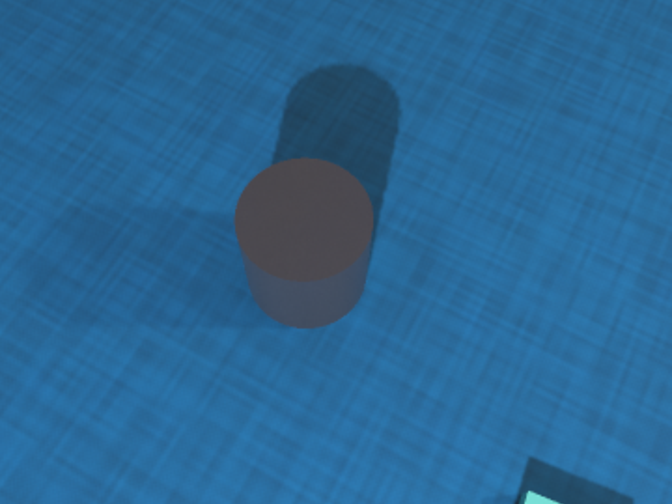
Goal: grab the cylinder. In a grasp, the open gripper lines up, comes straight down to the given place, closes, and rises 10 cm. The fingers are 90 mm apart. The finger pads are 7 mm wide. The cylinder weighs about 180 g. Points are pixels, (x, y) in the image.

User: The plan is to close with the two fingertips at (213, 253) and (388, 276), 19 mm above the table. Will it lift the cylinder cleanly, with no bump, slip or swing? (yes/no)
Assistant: yes
